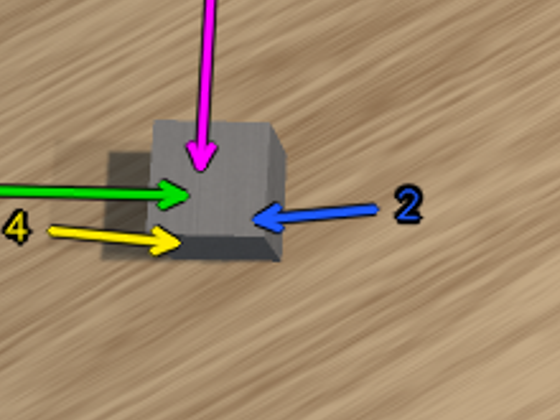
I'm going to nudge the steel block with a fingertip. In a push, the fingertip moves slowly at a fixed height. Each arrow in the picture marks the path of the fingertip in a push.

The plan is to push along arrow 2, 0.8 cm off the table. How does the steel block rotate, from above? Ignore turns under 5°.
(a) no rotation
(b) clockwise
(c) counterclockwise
b
